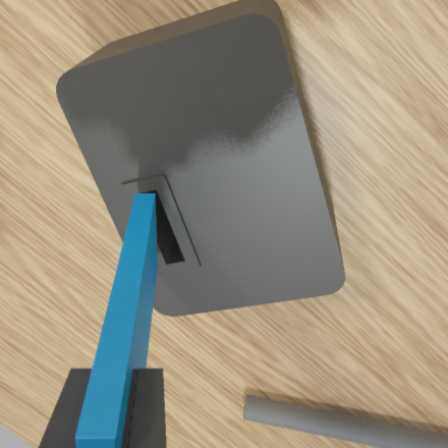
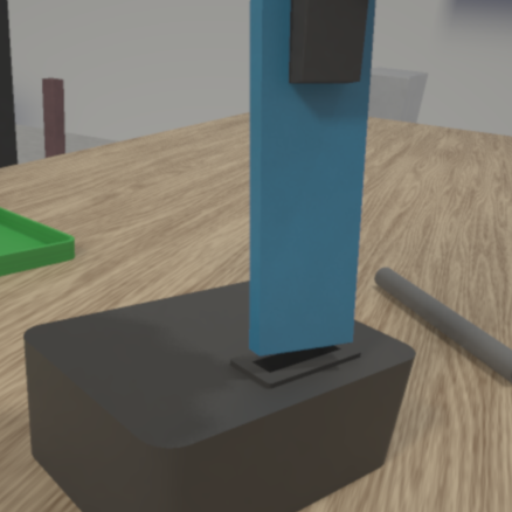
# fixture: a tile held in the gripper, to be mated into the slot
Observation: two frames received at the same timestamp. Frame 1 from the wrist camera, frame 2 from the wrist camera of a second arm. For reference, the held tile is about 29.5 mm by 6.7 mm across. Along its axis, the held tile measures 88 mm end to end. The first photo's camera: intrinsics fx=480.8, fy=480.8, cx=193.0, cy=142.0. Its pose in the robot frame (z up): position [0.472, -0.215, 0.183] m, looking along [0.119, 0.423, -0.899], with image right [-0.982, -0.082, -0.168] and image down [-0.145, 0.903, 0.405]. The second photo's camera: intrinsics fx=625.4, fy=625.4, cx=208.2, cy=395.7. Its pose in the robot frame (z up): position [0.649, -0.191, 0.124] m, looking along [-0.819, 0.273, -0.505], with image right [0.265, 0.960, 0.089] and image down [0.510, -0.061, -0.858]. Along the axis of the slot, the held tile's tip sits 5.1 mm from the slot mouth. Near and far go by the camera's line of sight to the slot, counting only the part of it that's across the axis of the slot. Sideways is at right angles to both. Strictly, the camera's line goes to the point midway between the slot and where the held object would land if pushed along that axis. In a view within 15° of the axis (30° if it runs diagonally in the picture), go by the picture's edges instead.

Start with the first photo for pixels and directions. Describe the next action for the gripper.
Tilt the tile's back end 8 degrees to the left and 7 degrees away from the viewer, pivoting on its tip. Turn it 19 degrees anticlockwise, as seen from its back end. Move the tile 4.3 mm to the right. Then push it straight in.
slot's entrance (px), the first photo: (161, 228)
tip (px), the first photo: (146, 231)
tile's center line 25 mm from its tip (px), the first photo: (139, 276)
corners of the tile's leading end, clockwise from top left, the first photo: (135, 192), (155, 192), (157, 267), (138, 267)
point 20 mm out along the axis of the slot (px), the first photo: (147, 264)
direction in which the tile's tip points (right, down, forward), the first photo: [0.00, -0.36, 0.93]
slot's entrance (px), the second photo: (298, 355)
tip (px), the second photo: (301, 346)
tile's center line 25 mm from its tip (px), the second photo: (304, 257)
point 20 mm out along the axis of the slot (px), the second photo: (309, 291)
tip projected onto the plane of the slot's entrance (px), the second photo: (298, 361)
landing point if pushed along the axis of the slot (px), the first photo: (150, 223)
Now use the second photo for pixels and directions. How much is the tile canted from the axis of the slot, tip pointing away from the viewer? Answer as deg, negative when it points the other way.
-7
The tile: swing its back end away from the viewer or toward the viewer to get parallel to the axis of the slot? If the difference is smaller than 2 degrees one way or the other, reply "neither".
toward
